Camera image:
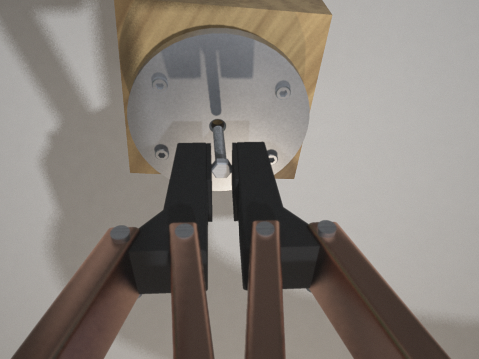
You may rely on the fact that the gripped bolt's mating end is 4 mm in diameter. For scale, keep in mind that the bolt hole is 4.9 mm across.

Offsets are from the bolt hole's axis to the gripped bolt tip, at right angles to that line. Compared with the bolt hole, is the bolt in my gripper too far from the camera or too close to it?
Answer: It's too close to the camera.
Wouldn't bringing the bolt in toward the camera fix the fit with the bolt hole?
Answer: No
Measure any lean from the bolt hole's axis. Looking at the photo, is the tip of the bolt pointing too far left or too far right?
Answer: It's pointing too far left.
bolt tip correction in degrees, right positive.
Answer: 2
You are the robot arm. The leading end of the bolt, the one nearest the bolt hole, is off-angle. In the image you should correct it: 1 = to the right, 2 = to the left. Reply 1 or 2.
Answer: 1
